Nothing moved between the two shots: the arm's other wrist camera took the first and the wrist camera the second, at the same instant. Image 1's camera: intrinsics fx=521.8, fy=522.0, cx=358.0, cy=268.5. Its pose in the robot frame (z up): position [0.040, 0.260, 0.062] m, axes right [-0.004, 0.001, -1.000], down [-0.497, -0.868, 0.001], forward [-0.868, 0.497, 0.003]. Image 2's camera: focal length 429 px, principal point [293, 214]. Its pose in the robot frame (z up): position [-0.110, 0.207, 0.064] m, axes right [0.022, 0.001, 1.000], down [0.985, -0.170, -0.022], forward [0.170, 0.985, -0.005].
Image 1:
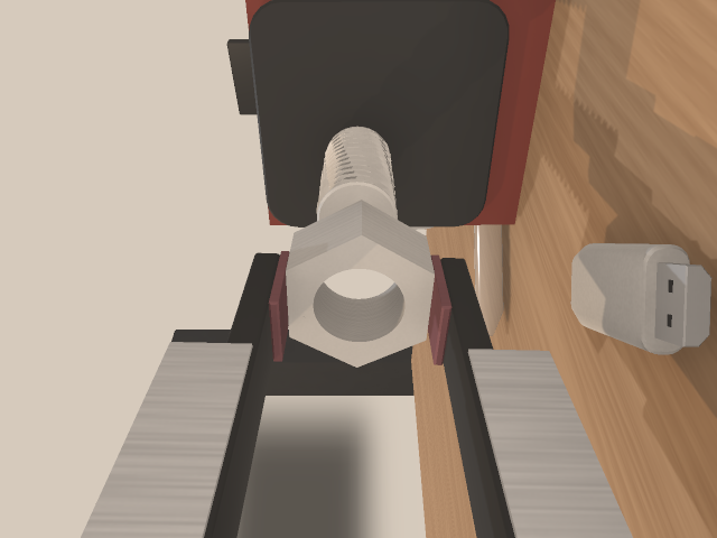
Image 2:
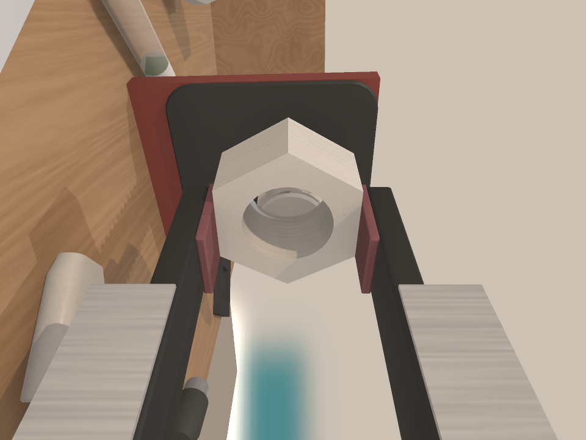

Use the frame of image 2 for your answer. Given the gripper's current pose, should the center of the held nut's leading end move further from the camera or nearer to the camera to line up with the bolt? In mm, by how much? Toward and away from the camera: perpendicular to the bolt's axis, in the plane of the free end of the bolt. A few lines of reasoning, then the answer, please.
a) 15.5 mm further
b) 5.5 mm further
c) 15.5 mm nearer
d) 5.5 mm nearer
Image 2: leading end at [287, 184], bolt at [291, 224]
Image 1: leading end at [359, 266], bolt at [357, 220]
Let g be the gap along the axis, d the offset away from image 2's camera, and s the offset to the right in image 2
s ≈ -1.0 mm
In image 2 it looks -12.1 mm out along the axis: 0.62 g + 0.79 d = -12.1
In image 1 it looks 13.8 mm out along the axis: 0.47 g - 0.88 d - 0.01 s = 13.8
Solving: g = 0.3 mm, d = -15.5 mm
Answer: a
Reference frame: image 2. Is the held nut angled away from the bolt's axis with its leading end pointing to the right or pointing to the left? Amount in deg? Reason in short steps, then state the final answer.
Leading end at [287, 184]
20 mm back along its center line: [287, 224]
If it were straight, that would be at [287, 224]
The difference has a component of 0.0 px to the right
At about 3.7 px/mm, that's 0.0 / 3.7 = 0.0 mm
Its back end leans asin(0.0 / 20) = 0° that way
Answer: 0°
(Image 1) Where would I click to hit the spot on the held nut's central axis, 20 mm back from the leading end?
[359, 306]
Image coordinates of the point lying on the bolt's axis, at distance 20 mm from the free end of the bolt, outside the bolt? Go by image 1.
[356, 257]
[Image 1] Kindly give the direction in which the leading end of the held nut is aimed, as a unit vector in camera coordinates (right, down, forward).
[0.00, -0.55, 0.84]
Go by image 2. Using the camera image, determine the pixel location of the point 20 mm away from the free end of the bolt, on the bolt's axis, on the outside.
[291, 266]
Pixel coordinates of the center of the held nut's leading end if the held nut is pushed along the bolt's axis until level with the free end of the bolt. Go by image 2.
[287, 184]
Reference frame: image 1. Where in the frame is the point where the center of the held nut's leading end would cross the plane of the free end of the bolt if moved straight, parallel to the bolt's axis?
[359, 265]
